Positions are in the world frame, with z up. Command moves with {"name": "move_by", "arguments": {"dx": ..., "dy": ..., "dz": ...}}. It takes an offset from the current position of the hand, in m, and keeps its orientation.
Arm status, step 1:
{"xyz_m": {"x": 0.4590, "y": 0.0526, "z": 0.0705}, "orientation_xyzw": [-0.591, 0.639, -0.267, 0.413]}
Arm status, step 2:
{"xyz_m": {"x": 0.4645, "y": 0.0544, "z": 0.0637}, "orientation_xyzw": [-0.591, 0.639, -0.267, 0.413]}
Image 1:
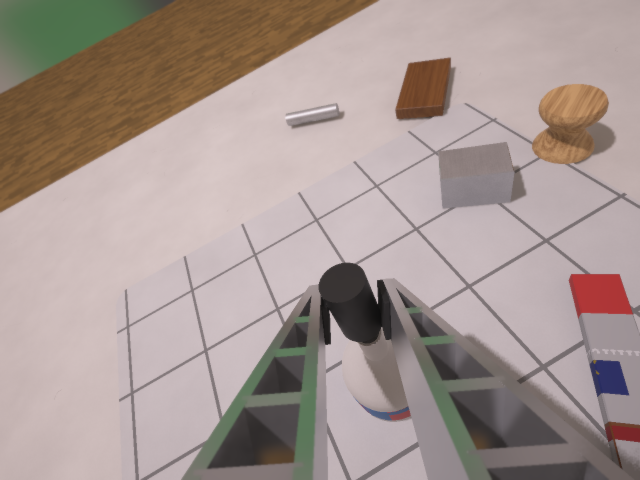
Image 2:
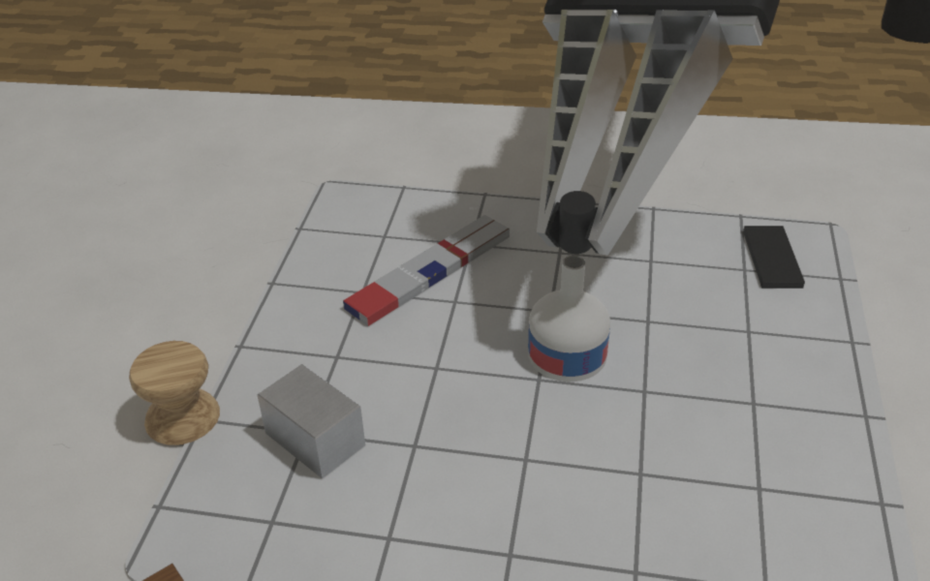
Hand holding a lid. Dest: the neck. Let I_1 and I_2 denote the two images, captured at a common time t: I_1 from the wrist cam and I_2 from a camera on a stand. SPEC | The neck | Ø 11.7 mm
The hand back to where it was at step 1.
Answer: {"name": "move_by", "arguments": {"dx": -0.0055, "dy": -0.0018, "dz": 0.0068}}

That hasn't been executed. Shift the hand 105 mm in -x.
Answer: {"name": "move_by", "arguments": {"dx": -0.1050, "dy": 0.0000, "dz": 0.0000}}

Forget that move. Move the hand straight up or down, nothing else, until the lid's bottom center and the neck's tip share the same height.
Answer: {"name": "move_by", "arguments": {"dx": 0.0000, "dy": 0.0000, "dz": -0.0121}}

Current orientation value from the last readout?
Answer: [-0.591, 0.639, -0.267, 0.413]
